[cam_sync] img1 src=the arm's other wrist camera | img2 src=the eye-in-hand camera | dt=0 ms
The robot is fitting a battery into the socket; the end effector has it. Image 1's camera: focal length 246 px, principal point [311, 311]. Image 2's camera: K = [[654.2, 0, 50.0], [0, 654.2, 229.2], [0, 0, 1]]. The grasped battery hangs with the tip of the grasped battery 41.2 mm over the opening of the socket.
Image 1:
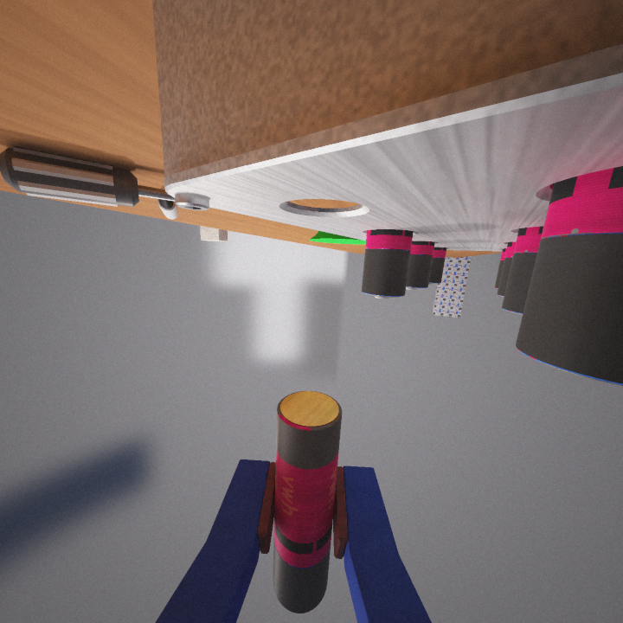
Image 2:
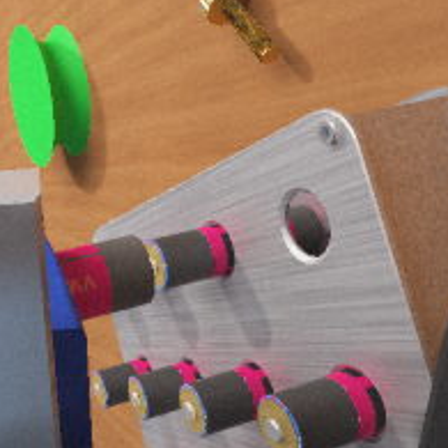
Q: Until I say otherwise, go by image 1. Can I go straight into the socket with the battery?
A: Not yet. Move the battery 0.06 cm right and 0.21 cm away from the camera. Then push it straight in.
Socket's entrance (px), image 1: [323, 209]
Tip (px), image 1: [309, 406]
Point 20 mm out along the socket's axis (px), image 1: [318, 310]
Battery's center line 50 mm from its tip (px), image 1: [300, 576]
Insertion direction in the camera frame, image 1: [0.05, -0.98, -0.21]
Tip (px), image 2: [140, 268]
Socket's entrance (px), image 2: [303, 225]
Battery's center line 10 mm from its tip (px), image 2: [94, 280]
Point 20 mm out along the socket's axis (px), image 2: [225, 245]
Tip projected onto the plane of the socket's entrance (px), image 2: [310, 226]
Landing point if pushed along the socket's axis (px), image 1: [320, 207]
